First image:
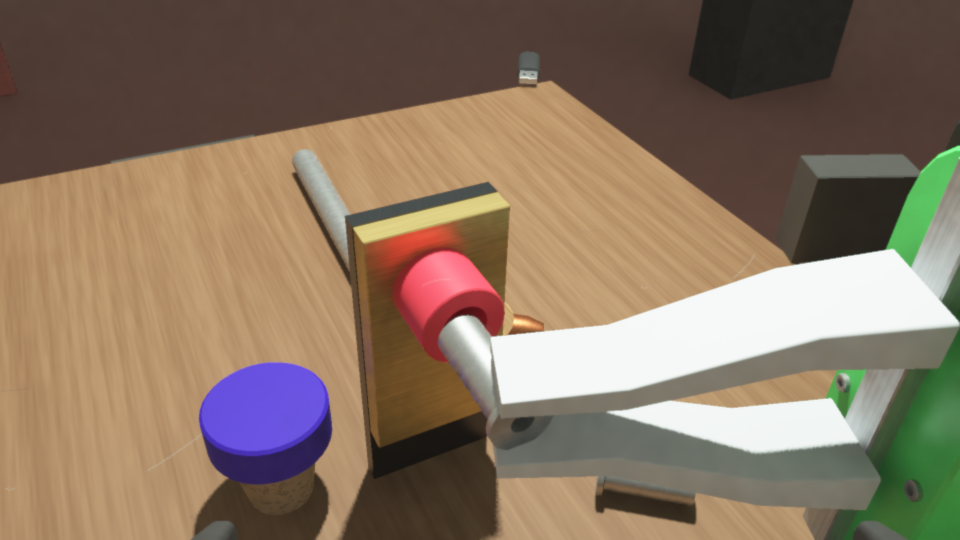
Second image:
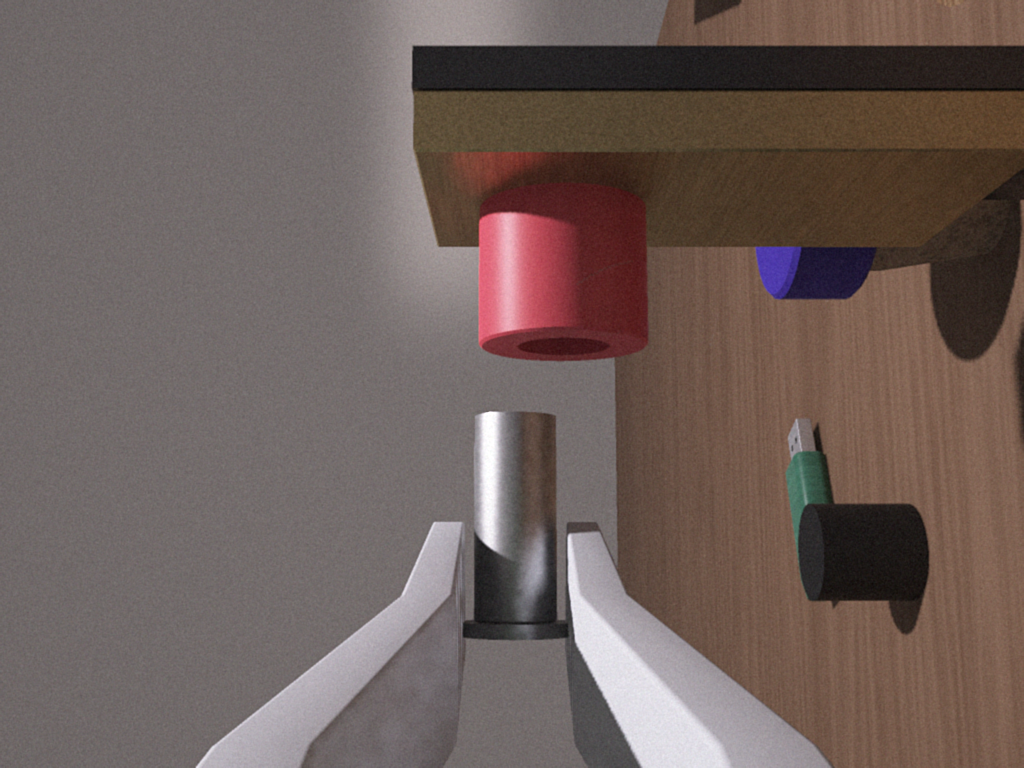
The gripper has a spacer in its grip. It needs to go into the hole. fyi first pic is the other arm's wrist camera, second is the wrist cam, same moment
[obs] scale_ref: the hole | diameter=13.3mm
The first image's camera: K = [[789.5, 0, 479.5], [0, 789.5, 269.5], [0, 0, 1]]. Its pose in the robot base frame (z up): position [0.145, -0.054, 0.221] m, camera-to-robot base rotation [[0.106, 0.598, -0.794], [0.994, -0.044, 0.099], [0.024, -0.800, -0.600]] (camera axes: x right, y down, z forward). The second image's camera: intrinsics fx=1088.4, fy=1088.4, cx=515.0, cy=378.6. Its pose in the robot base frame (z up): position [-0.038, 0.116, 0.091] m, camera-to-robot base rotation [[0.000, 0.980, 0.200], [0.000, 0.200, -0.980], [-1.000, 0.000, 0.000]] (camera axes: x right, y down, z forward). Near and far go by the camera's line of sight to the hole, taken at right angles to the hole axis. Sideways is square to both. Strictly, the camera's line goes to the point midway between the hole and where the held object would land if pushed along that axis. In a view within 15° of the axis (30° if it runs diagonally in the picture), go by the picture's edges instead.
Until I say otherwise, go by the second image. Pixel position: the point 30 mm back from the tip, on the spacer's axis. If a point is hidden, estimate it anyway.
[515, 624]
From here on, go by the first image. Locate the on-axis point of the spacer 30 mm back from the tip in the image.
[519, 417]
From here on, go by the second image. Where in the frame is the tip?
[515, 416]
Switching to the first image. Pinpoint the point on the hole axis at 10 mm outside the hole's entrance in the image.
[482, 350]
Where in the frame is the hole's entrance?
[464, 327]
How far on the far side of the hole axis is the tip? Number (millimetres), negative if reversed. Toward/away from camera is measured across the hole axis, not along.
-8.9
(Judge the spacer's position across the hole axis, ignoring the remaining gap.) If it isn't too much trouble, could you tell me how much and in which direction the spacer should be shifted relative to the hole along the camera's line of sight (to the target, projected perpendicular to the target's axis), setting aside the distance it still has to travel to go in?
8.9 mm away from the camera
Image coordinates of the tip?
[460, 335]
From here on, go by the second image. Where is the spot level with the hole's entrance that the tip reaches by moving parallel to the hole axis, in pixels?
[515, 354]
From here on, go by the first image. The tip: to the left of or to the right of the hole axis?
left
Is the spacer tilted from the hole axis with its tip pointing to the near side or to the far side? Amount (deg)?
0 degrees
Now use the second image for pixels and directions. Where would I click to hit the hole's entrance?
[563, 346]
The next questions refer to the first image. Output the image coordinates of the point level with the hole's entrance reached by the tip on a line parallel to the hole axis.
[444, 313]
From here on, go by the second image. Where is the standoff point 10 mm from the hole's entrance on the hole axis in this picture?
[564, 415]
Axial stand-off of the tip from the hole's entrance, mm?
9.4 mm
